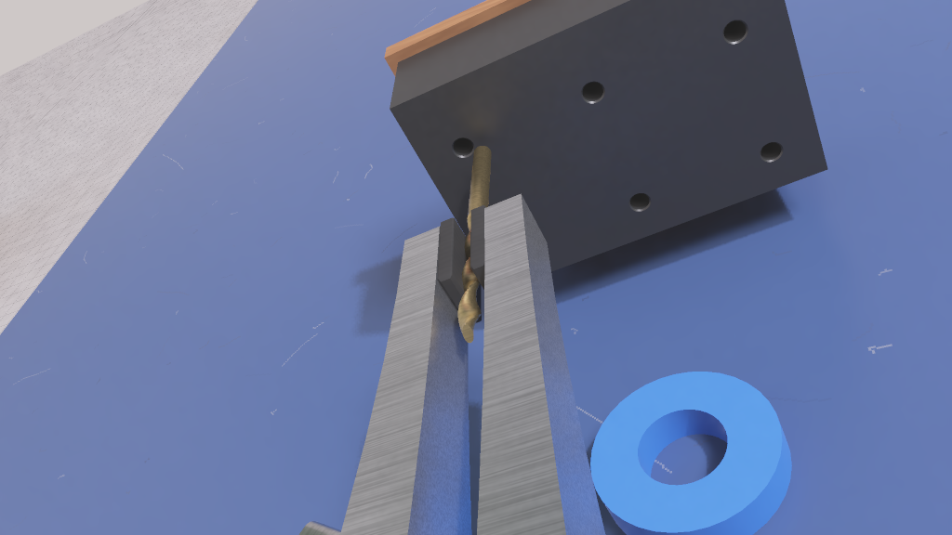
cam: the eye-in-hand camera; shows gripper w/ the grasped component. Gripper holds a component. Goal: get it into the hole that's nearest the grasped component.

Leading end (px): [482, 152]
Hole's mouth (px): [463, 147]
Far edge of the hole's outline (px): [463, 156]
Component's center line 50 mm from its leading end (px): [469, 317]
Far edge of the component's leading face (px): [482, 160]
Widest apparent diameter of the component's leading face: 18 px
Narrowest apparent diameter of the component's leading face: 16 px
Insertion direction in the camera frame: [0.00, -0.61, 0.79]
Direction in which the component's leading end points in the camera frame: [0.04, -0.58, 0.82]
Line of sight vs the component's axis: 27.4°
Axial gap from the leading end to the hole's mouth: 3.2 mm
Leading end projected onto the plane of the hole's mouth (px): [482, 144]
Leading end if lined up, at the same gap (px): [462, 156]
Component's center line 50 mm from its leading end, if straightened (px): [484, 328]
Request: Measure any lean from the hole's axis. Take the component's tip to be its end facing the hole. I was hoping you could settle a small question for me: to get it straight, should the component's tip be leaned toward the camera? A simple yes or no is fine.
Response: Yes
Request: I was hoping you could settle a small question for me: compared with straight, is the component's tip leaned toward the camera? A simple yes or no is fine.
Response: No
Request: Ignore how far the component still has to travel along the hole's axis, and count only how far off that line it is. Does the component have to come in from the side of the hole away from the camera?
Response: No
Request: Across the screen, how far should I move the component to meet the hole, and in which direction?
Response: 3.7 mm to the left
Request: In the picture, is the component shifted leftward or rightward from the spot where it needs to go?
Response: It's shifted rightward.
